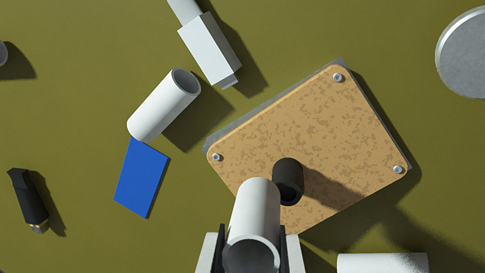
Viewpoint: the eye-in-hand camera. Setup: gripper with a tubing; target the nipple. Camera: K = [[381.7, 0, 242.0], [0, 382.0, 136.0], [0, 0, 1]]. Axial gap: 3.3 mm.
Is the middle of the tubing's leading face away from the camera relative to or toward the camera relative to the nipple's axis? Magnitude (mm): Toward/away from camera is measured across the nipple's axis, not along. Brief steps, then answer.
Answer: Leading end at (258, 196), nipple at (287, 194)
Gap along the axis ≈ 3.3 mm
Pushed straight on, it lands at (259, 193)
Its miss has a component of 1.8 px away from the camera
Scale that way ≈ 2.02 px/mm
Offset = 1.8 / 2.02 = 0.9 mm
Answer: Away, 0.9 mm
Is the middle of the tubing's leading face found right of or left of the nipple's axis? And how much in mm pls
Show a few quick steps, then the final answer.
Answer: Leading end at (258, 196), nipple at (287, 194)
Gap along the axis ≈ 3.3 mm
Pushed straight on, it lands at (259, 193)
Its miss has a component of 28.3 px left
Scale that way ≈ 2.24 px/mm
Offset = 28.3 / 2.24 = 12.6 mm
Answer: Left, 12.6 mm
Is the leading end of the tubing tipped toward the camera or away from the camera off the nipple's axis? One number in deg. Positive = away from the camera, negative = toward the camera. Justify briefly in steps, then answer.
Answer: Leading end at (258, 196)
30 mm back along its center line: (254, 232)
If it were straight, that would be at (252, 234)
The difference has a component of 1.6 px toward the camera
At about 2.37 px/mm, that's 1.6 / 2.37 = 0.7 mm
Its back end leans asin(0.7 / 30) = 1° that way, so its leading end points away from the camera
Answer: +1
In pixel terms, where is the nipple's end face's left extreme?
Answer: (274, 192)
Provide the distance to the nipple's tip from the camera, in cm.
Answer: 17.3 cm
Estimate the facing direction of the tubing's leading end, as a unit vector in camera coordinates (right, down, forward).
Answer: [0.10, -0.29, 0.95]
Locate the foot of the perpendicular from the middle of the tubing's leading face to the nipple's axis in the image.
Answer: (287, 197)
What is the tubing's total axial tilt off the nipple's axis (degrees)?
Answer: 1°
